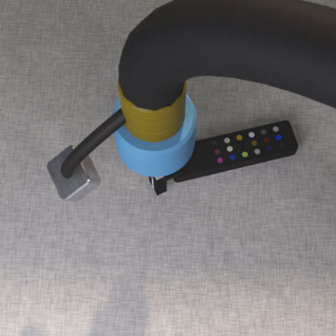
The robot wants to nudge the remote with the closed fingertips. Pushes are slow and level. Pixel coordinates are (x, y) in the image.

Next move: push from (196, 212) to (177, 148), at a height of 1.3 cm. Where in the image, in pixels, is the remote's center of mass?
(232, 151)

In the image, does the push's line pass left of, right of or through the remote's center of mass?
Left of it

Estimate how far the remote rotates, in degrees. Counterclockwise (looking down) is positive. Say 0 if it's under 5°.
-28
